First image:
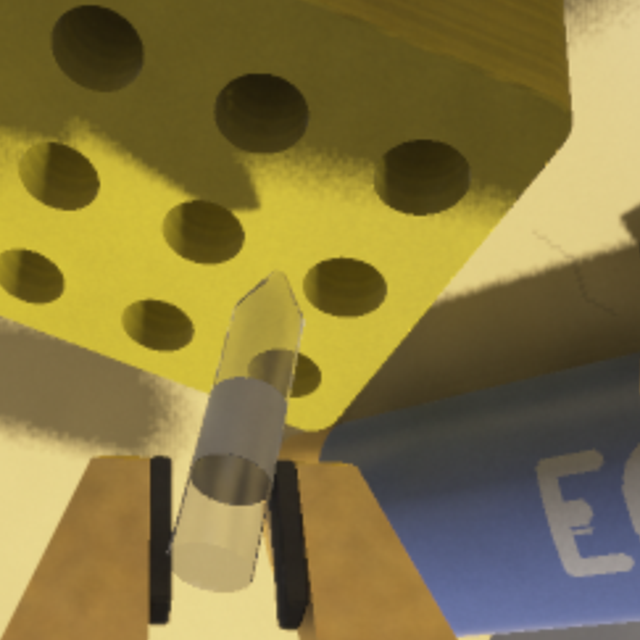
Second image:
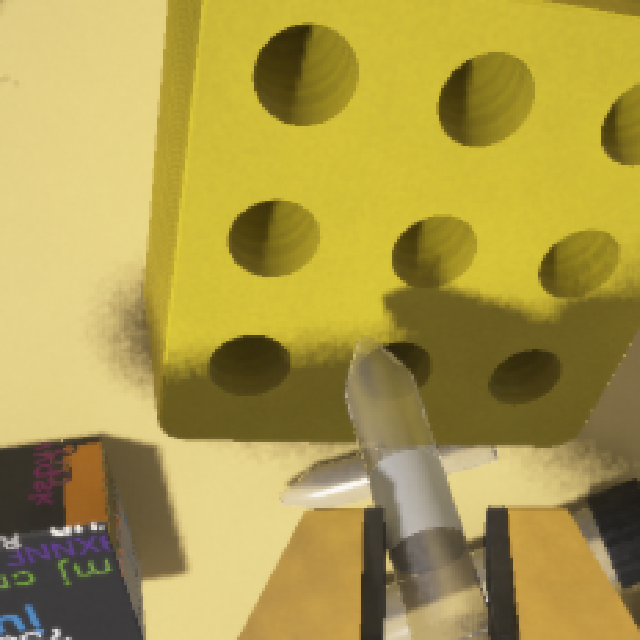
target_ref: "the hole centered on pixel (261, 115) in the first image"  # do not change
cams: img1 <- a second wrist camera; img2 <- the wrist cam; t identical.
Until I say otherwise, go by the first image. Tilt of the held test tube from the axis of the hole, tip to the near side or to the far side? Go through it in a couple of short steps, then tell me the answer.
If it were straight, the held test tube would be seen about 44° from end-on
It's seen about 42° from end-on
Its tail end leans 44 - 42 = 2° to the near side, so its tip points to the far side
So: Far side

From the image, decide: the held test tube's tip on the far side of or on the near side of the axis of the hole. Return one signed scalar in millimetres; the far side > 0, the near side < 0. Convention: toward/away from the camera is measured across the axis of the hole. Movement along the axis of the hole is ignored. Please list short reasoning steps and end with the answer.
The first image: tip at (277, 276), hole at (261, 115)
The second image: tip at (365, 341), hole at (393, 372)
Let g be the gap along the axis, d the offset away from the first image's camera, and s the offset to the right in the first image
s ≈ 6.0 mm
In the first image it looks 17.5 mm out along the axis: 0.58 g + 0.81 d - 0.04 s = 17.5
In the second image it looks -4.4 mm out along the axis: 0.72 g - 0.67 d - 0.17 s = -4.4
Solving: g = 9.4 mm, d = 15.2 mm
So: 15.2
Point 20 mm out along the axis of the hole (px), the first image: (231, 231)
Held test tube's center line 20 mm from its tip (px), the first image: (248, 401)
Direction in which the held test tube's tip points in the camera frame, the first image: [0.26, -0.72, 0.64]
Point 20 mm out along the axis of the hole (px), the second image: (426, 483)
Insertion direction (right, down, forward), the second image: [-0.21, -0.80, 0.56]
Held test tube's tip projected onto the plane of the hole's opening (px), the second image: (351, 290)
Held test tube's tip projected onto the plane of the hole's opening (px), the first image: (288, 225)

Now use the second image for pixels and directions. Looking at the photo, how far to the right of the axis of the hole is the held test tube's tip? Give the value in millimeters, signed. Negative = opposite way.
-2.4

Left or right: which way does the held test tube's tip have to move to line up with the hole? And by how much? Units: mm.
2.4 mm right
